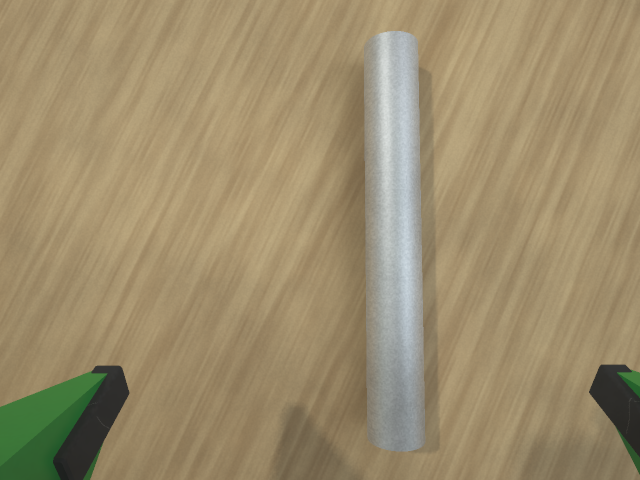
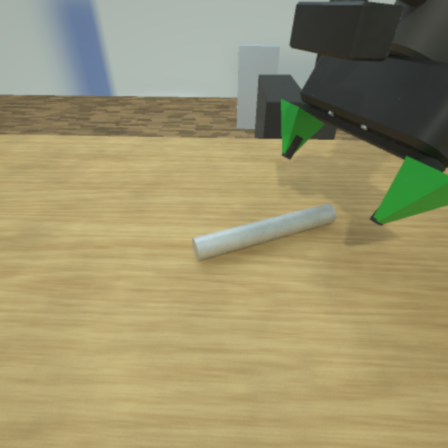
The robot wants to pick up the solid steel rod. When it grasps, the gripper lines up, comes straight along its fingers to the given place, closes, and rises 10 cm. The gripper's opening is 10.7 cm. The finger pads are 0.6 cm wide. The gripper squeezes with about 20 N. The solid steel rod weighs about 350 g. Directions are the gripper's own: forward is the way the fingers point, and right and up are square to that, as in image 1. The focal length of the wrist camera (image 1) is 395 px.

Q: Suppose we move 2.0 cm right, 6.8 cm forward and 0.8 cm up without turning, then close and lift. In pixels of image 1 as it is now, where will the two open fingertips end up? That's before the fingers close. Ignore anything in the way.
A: (253, 227) and (537, 227)

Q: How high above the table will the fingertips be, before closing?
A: 0.5 cm

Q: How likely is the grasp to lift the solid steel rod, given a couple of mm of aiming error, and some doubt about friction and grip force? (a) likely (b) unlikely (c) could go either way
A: a
